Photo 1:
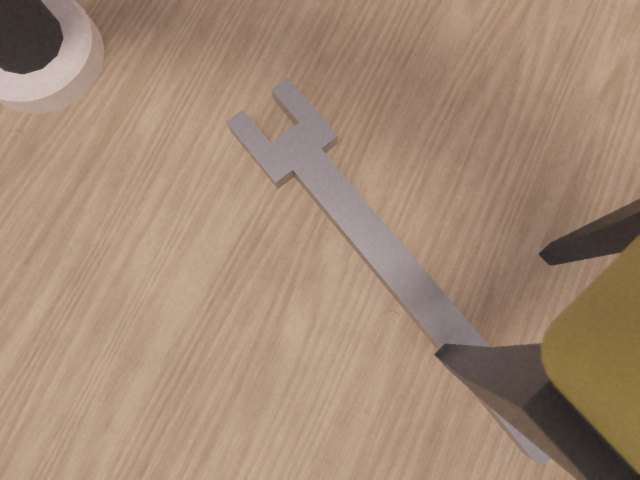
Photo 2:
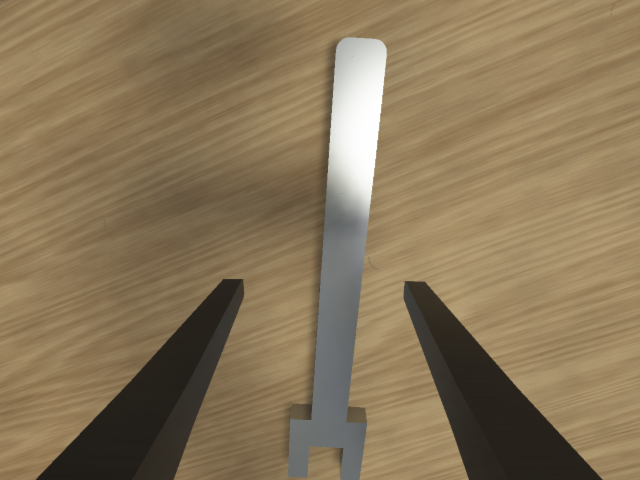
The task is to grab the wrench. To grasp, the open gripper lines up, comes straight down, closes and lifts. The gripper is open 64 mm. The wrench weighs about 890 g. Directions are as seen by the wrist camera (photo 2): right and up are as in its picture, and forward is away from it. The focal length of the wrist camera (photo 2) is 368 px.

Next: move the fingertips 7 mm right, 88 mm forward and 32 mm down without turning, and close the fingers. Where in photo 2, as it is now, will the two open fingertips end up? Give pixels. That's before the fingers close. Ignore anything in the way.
[282, 319] and [383, 321]

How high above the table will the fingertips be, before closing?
6 mm

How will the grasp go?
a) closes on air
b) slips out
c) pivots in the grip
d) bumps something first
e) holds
e
